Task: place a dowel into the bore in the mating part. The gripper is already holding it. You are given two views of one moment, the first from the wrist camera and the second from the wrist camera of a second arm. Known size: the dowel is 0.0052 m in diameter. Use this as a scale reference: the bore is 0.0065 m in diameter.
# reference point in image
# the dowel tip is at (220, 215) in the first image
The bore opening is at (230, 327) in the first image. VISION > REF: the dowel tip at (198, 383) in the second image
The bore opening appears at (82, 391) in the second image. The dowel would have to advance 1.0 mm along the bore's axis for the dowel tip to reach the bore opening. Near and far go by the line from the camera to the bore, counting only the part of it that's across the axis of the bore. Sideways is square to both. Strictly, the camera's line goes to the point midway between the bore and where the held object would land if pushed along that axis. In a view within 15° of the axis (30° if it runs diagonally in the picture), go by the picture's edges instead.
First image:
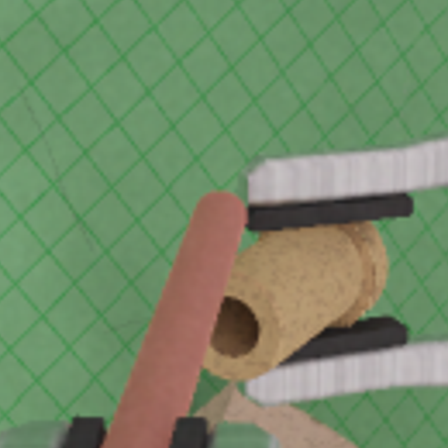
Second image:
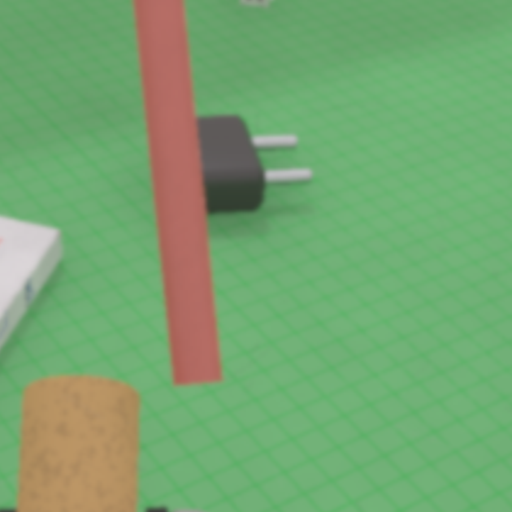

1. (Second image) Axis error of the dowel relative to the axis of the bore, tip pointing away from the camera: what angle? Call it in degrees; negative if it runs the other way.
18
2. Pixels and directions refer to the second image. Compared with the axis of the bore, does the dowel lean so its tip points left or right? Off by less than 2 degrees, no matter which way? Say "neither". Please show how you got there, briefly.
Tip at (198, 383)
30 mm back along its center line: (167, 91)
If it were straight, that would be at (201, 123)
The difference has a component of 37.1 px left
At about 9.46 px/mm, that's 37.1 / 9.46 = 3.9 mm
Its rear end leans asin(3.9 / 30) = 7° that way, so its tip points right
Answer: Right
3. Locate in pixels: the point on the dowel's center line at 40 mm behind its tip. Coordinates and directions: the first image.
(157, 397)
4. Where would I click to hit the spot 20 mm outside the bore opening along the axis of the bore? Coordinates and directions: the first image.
(134, 393)
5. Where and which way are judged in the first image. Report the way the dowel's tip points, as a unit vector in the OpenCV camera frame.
[0.00, -0.39, 0.92]
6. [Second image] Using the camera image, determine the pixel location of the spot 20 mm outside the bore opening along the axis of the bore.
(89, 212)
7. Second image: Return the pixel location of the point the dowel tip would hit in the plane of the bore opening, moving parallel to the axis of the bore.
(198, 392)
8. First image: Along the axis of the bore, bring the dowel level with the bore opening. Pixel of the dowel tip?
(224, 212)
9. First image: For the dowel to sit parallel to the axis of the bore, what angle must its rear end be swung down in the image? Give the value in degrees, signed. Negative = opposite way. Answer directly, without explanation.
-15
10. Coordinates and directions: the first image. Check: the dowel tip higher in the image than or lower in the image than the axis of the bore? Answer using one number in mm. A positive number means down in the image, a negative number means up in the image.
-10.0
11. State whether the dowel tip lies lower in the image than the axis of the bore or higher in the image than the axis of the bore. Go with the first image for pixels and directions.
Higher
